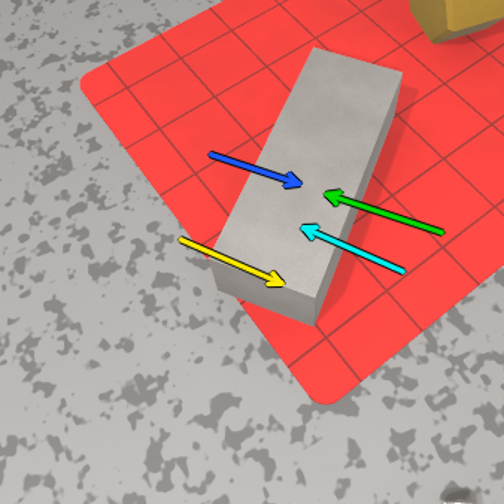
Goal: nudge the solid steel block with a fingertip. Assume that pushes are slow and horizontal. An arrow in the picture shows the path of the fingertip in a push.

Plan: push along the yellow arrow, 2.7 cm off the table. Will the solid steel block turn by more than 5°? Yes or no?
Yes
